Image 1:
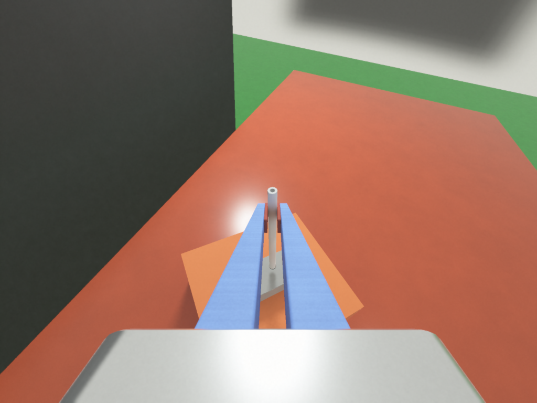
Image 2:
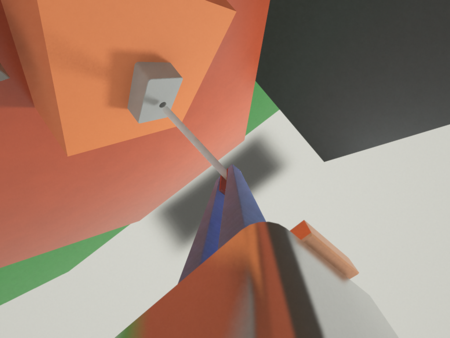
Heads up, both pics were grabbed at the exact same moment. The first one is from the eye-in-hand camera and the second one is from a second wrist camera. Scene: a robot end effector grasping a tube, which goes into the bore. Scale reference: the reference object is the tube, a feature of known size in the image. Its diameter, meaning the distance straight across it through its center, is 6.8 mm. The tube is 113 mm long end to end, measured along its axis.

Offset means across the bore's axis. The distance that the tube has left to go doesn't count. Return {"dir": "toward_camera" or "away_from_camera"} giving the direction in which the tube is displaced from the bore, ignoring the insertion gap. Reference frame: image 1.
{"dir": "toward_camera"}
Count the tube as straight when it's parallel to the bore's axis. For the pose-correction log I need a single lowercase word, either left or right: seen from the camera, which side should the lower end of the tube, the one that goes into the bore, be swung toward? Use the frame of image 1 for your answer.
left
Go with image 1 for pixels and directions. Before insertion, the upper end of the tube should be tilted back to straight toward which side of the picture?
Right
